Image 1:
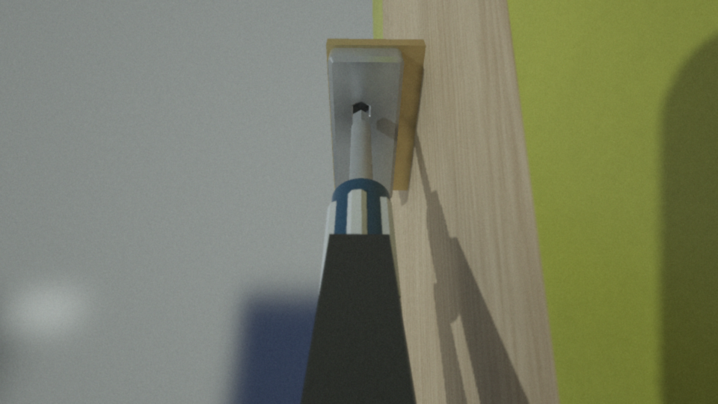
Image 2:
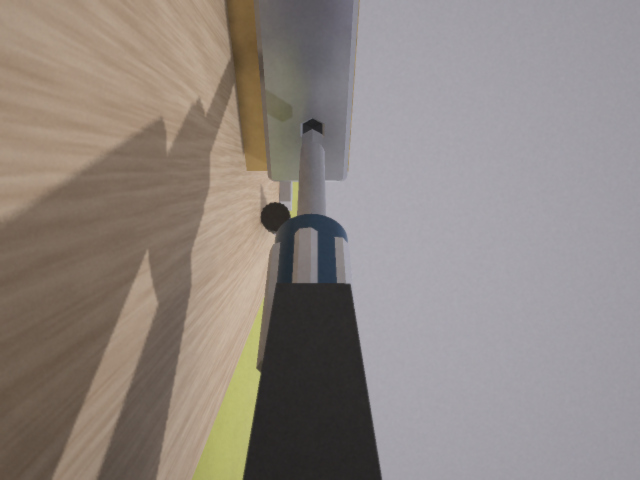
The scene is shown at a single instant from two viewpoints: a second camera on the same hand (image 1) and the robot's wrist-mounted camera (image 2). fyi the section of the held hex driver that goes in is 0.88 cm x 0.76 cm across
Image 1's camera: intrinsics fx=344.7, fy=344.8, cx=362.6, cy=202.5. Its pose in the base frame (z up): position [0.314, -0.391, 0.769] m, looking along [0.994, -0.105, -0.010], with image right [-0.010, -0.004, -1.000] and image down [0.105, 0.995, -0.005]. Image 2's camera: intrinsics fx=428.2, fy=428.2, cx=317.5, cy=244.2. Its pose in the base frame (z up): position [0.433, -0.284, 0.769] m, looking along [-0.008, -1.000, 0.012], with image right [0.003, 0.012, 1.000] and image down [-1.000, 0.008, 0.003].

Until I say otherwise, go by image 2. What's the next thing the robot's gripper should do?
It's lined up and straight, so guide it straight in.
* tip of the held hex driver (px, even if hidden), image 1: [361, 117]
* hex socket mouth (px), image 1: [360, 110]
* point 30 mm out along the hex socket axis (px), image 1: [360, 144]
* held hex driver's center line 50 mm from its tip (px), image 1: [361, 184]
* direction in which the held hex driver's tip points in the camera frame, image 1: [-0.01, -0.67, 0.74]
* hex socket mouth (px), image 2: [312, 130]
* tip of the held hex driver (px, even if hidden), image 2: [312, 139]
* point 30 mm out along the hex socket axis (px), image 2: [312, 171]
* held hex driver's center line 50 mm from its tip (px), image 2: [311, 221]
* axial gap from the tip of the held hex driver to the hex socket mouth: 7.0 mm
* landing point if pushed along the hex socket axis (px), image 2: [312, 130]
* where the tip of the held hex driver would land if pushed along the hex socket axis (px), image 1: [361, 110]
